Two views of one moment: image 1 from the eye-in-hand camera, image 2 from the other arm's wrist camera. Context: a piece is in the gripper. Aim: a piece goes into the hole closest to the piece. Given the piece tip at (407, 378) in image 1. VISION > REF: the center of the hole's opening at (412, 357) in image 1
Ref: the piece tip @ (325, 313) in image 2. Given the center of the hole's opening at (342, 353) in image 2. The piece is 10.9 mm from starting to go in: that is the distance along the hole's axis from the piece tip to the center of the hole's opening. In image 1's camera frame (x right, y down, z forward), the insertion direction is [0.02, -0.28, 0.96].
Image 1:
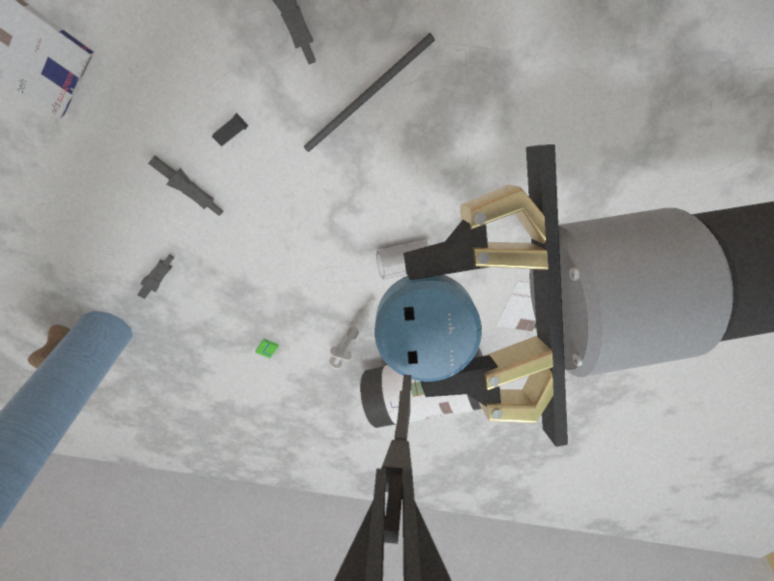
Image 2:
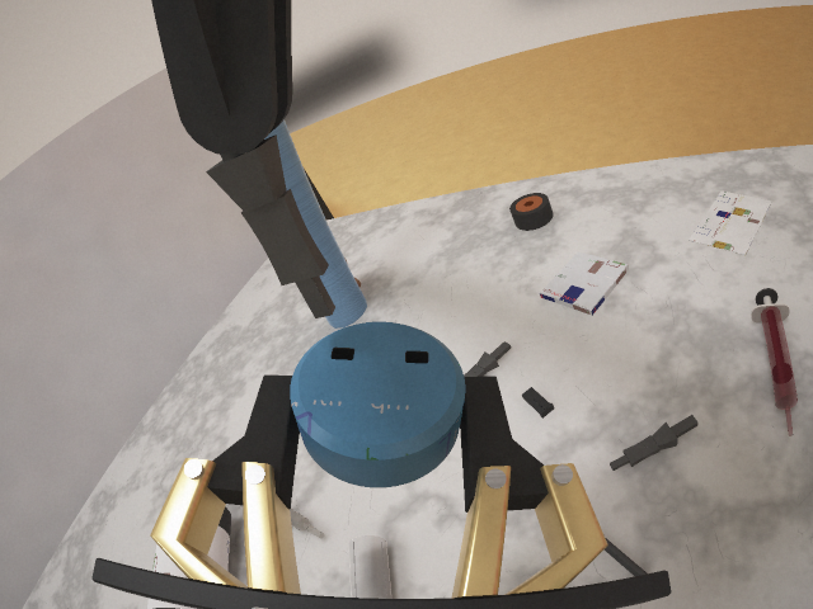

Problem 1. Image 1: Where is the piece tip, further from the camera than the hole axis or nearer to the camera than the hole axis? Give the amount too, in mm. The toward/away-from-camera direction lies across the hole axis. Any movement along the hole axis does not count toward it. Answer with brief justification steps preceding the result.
Image 1: leading end at (407, 378), hole at (412, 357)
Image 2: leading end at (325, 313), hole at (342, 353)
Let g be the gap along the axis, d the offset away from image 1's camera, and s the offset to the right in image 1
s ≈ -2.4 mm
In image 1 it looks 7.5 mm out along the axis: 0.4 g + 0.91 d + 0.01 s = 7.5
In image 2 it looks 9.8 mm out along the axis: 0.68 g + 0.19 d - 0.71 s = 9.8
Solving: g = 10.9 mm, d = 3.5 mm
=> 3.5 mm further
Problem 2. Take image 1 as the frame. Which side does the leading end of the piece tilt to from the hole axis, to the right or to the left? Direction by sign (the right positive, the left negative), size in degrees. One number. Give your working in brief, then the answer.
Leading end at (407, 378)
50 mm back along its center line: (393, 509)
If it were straight, that would be at (411, 461)
The difference has a component of 21.2 px to the left
At about 3.58 px/mm, that's 21.2 / 3.58 = 5.9 mm
Its back end leans asin(5.9 / 50) = 7° that way, so its leading end points to the right
=> 7
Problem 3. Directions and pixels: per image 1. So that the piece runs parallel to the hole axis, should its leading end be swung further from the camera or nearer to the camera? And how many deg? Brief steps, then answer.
Leading end at (407, 378)
50 mm back along its center line: (393, 509)
If it were straight, that would be at (411, 461)
The difference has a component of 55.7 px further from the camera
At about 3.05 px/mm, that's 55.7 / 3.05 = 18.3 mm
Its back end leans asin(18.3 / 50) = 21° that way, so its leading end points nearer to the camera
=> 21° further
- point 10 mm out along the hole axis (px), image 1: (413, 368)
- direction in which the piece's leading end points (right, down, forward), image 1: [0.11, -0.61, 0.78]
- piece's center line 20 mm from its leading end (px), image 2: (285, 240)
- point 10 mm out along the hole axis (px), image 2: (338, 324)
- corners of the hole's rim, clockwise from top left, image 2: (333, 347), (354, 348), (352, 359), (330, 358)
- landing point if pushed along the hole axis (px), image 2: (330, 345)
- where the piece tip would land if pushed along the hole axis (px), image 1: (407, 366)
